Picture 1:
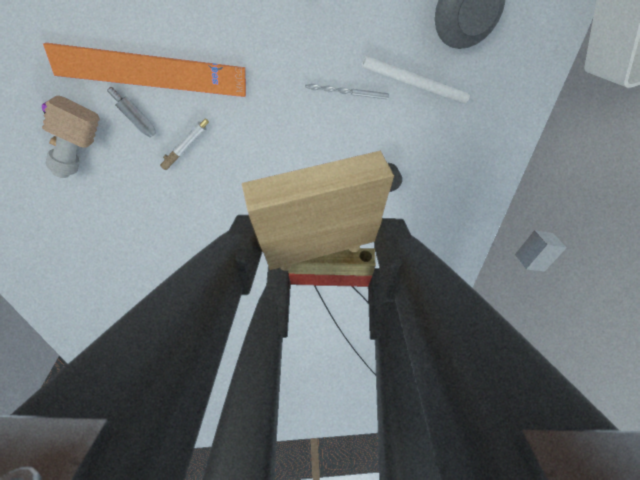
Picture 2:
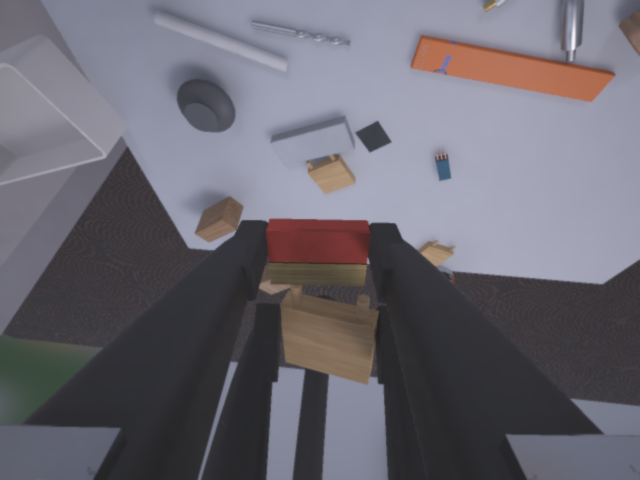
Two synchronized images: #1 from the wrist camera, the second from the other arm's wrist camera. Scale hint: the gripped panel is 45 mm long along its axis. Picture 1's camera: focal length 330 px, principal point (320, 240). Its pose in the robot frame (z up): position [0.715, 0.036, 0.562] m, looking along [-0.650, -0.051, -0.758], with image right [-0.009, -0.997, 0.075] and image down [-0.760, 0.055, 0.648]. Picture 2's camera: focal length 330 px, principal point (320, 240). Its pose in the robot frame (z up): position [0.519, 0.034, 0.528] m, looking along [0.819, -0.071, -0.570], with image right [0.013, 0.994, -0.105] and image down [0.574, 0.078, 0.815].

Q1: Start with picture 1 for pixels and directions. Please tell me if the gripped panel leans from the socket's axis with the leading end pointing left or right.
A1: Right

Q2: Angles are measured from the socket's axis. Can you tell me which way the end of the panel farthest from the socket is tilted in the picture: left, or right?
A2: Left
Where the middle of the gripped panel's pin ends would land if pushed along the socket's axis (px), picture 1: (320, 260)
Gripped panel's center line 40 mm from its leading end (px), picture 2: (328, 357)

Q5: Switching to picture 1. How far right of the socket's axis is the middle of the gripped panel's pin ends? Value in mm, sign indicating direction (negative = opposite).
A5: -4

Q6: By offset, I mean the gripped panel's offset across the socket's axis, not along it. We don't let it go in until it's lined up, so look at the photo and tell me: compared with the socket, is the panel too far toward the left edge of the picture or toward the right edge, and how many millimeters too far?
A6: Toward the left edge, 4 mm
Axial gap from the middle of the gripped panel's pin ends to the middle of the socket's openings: 3 mm
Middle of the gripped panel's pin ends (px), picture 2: (328, 290)
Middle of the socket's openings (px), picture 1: (331, 255)
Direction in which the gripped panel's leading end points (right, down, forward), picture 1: [0.02, 0.48, 0.88]
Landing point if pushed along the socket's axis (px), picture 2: (329, 283)

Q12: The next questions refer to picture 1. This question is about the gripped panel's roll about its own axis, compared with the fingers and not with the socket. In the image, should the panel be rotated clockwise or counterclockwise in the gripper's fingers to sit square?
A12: clockwise
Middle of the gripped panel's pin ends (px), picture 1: (320, 256)
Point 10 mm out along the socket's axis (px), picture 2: (317, 298)

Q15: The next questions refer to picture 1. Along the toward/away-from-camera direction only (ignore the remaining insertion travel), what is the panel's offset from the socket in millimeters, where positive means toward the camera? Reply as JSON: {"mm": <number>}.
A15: {"mm": 2}

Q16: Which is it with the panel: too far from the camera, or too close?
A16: Too close to the camera, 2 mm.

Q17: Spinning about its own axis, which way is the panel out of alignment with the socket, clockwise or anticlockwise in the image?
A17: It's out anticlockwise.

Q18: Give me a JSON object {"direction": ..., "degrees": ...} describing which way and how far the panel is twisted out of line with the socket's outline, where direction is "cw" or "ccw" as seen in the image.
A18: {"direction": "ccw", "degrees": 17}
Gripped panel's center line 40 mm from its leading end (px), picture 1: (318, 191)
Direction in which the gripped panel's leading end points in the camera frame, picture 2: [-0.01, -0.83, -0.56]
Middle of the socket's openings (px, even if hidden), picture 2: (317, 279)
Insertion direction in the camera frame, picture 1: [-0.01, 0.48, 0.88]
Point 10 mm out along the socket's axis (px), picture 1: (332, 243)

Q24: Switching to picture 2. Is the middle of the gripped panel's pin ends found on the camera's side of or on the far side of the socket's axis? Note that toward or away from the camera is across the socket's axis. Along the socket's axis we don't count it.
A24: Camera's side

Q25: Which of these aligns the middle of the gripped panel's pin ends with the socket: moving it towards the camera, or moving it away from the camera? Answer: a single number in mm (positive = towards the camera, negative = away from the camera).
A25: -2

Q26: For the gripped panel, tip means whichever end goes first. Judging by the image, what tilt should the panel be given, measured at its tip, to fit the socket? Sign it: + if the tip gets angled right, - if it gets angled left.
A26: 2°
